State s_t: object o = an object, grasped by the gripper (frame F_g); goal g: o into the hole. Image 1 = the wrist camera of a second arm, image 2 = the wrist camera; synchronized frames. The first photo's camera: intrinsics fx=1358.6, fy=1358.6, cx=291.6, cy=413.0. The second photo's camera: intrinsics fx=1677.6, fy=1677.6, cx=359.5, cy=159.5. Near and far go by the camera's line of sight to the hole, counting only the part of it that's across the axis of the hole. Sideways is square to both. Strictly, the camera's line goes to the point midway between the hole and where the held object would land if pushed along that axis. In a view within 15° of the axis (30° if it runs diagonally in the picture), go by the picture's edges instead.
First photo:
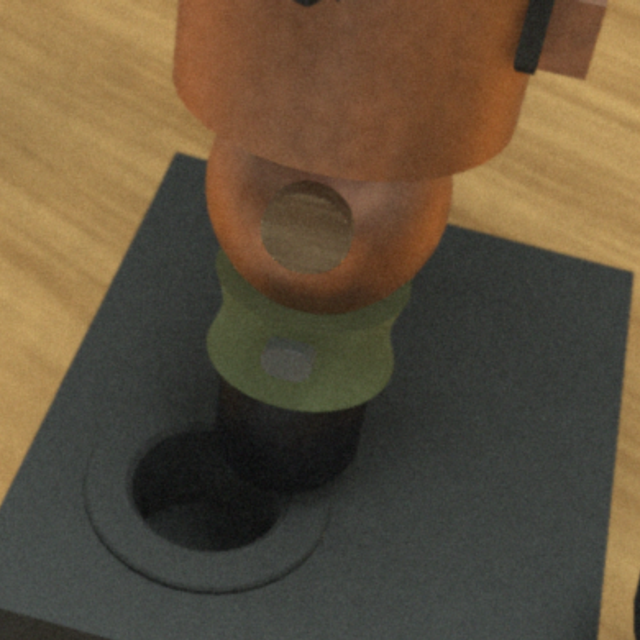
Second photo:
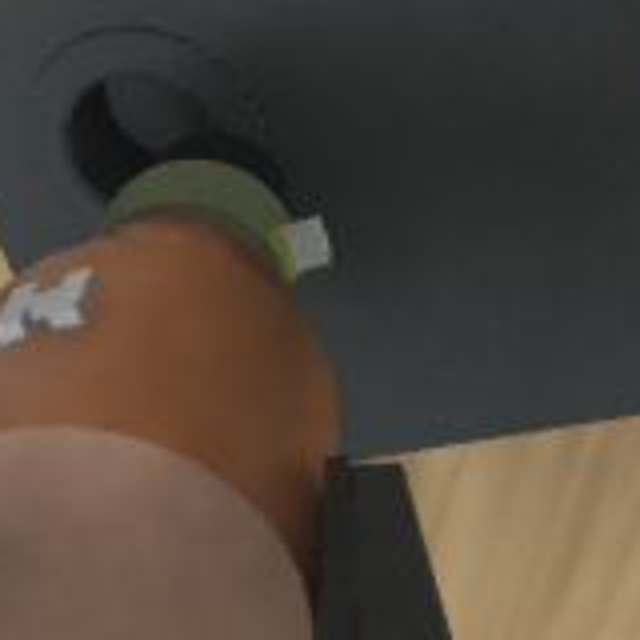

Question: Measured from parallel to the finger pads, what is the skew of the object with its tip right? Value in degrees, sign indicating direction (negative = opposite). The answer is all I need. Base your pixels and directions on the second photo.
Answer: 4
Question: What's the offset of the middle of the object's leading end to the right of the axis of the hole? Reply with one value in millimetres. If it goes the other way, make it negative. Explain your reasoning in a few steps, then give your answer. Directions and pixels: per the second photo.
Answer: Tip at (218, 193), hole at (141, 148)
Gap along the axis ≈ 1.3 mm
Pushed straight in, it lands at (220, 189)
Its miss has a component of 88.6 px right
Scale that way ≈ 7.7 px/mm
Offset = 88.6 / 7.7 = 11.5 mm
=> 11.5
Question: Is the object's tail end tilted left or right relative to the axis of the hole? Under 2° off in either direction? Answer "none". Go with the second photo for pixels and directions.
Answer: Right
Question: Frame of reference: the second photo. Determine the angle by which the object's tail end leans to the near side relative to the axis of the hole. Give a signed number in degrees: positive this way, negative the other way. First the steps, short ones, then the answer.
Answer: Tip at (218, 193)
50 mm back along its center line: (155, 389)
If it were straight, that would be at (102, 416)
The difference has a component of 46.4 px to the near side
At about 7.71 px/mm, that's 46.4 / 7.71 = 6.0 mm
Its tail end leans asin(6.0 / 50) = 7° that way, so its tip points to the far side
=> 7
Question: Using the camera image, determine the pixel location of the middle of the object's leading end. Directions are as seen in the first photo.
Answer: (283, 449)
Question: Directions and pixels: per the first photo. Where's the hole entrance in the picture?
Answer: (209, 484)
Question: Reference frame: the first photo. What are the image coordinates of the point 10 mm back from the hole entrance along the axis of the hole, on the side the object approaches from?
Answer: (216, 436)
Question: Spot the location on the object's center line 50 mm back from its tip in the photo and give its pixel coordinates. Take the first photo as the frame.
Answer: (340, 122)
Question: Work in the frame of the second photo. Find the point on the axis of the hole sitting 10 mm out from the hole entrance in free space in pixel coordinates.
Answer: (119, 183)
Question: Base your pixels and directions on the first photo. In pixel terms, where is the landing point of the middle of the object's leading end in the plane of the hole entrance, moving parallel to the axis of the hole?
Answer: (282, 455)
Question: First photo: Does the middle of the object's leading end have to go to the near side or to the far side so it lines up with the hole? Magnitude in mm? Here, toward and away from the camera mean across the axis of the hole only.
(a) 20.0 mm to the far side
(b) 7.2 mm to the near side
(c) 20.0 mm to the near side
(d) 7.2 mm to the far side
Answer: b
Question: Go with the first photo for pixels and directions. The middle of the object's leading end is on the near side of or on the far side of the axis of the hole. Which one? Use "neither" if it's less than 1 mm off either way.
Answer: Far side
